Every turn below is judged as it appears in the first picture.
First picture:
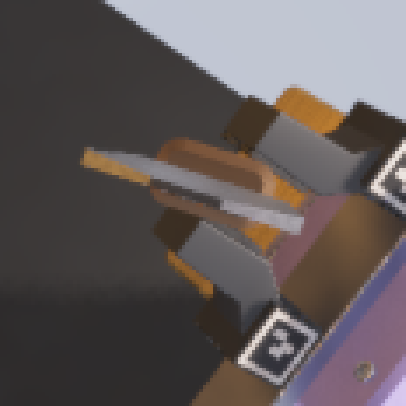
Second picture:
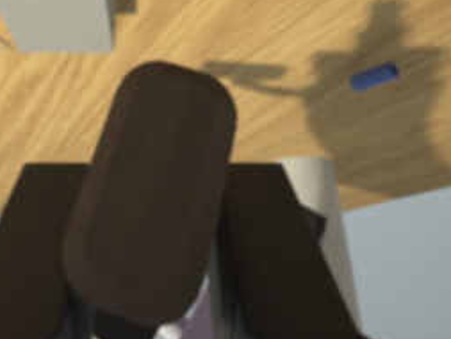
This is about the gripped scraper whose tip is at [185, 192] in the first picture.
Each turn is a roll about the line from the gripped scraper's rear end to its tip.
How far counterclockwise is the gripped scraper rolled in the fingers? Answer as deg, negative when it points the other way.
18
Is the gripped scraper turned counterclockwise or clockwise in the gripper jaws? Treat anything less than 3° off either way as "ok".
counterclockwise
